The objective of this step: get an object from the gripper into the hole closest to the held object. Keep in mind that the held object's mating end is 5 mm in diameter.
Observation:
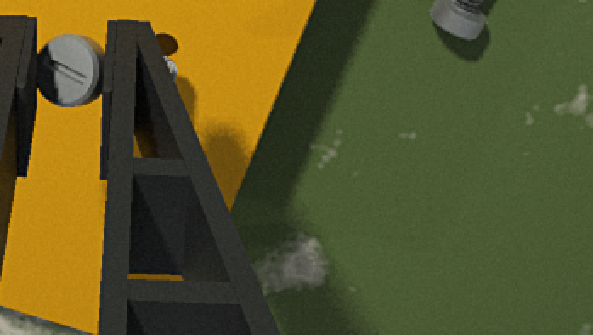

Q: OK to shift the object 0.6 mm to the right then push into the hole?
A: Not yet. That move goes the wrong way. Swing the object's back end 22 deg to the right and 26 deg away from the viewer, pivoting on its leading end. Move the object 0.6 mm to the left. Then slide it straight in.
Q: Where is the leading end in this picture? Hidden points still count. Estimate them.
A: (163, 71)
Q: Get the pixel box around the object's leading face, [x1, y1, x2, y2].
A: [149, 56, 177, 86]
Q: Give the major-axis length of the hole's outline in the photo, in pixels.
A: 32 px
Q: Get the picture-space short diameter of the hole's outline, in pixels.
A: 29 px
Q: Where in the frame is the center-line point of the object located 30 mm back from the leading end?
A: (80, 70)
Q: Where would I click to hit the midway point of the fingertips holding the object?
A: (71, 62)
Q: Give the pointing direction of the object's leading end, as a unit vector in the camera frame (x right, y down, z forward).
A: [0.37, 0.13, 0.92]
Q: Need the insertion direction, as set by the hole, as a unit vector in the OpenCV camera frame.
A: [0.07, -0.35, 0.93]
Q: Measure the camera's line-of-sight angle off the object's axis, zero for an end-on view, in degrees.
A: 22 deg
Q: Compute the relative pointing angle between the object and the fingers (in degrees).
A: 42 deg
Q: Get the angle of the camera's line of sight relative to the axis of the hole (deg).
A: 27 deg
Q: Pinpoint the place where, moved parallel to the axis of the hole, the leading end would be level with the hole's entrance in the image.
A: (166, 49)
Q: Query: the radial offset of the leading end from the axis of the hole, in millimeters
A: 0.6 mm
